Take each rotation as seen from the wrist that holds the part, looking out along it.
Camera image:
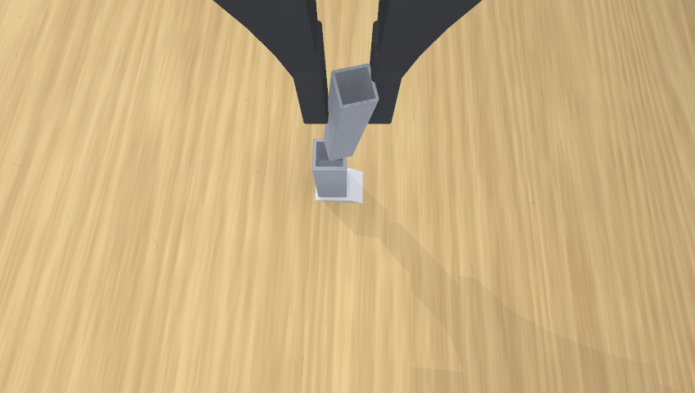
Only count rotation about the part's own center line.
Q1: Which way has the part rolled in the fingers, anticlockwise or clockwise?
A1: Anticlockwise
